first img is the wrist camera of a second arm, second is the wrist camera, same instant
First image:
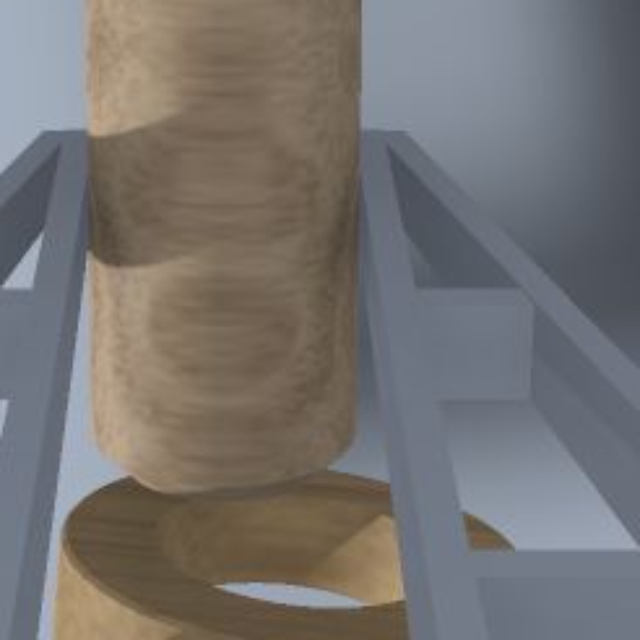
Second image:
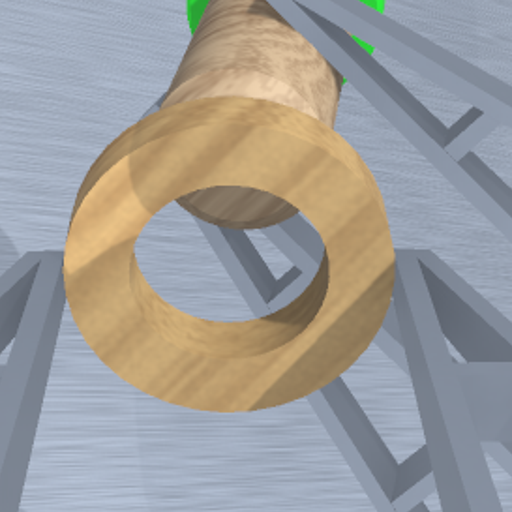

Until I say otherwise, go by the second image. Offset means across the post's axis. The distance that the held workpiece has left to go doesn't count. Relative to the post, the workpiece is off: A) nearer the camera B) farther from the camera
B
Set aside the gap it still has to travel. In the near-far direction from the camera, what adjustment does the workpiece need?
Move it nearer the camera.
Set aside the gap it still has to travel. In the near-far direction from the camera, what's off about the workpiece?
It's too far from the camera.
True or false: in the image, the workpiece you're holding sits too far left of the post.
False
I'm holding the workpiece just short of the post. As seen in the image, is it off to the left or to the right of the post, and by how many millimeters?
To the right, 1.7 mm
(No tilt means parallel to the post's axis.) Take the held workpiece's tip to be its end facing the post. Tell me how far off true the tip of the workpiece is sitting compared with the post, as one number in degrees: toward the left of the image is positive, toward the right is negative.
8°
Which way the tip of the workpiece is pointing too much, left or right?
It points too much to the left.
